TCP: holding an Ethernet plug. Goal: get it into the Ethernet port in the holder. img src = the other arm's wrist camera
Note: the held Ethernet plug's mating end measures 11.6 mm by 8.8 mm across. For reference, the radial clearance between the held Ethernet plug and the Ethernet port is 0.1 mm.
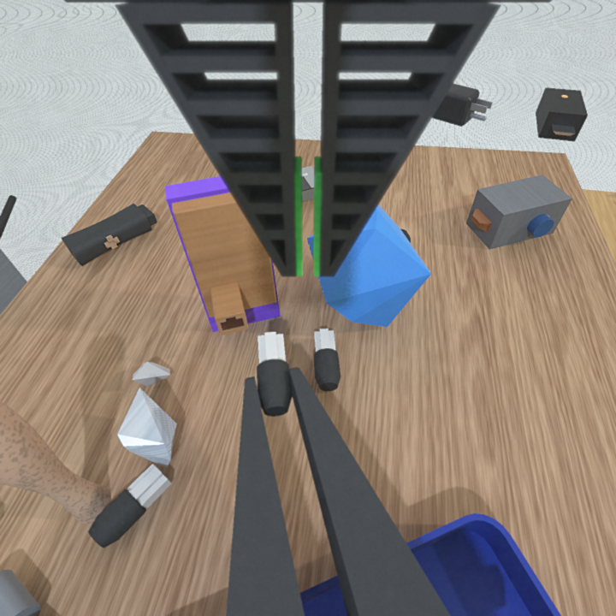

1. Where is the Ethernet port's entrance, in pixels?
(232, 324)
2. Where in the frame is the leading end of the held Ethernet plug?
(270, 338)
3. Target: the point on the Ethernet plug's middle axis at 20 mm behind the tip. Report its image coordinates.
(273, 376)
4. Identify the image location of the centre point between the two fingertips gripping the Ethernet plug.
(272, 379)
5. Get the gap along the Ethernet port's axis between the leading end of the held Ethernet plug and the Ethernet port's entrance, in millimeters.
24.1 mm
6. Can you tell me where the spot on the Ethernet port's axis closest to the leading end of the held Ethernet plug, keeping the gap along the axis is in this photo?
(239, 361)
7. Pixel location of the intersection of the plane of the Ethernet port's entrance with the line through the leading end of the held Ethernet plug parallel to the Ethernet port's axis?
(260, 301)
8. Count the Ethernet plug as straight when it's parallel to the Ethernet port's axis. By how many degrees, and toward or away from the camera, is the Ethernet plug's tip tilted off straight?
3 degrees, toward the camera.
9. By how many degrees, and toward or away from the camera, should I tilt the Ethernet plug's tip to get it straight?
3 degrees, away from the camera.
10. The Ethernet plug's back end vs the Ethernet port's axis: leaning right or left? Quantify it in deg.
left, 9°
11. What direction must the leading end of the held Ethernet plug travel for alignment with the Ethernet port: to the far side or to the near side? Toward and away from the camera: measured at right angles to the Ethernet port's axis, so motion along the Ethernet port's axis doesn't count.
far side
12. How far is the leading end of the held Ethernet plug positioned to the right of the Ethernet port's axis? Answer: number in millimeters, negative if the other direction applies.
16.7
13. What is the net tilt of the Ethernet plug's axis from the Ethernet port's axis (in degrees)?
9°
